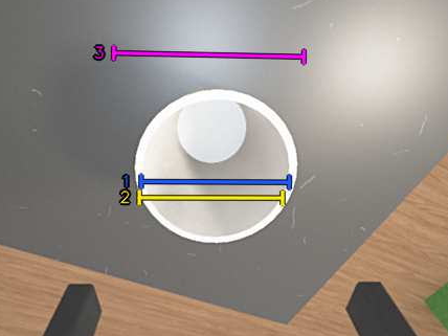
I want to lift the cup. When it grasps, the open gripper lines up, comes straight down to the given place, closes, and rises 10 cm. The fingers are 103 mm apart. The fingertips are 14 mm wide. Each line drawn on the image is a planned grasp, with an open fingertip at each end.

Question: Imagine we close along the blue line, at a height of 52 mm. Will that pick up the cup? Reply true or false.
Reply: true
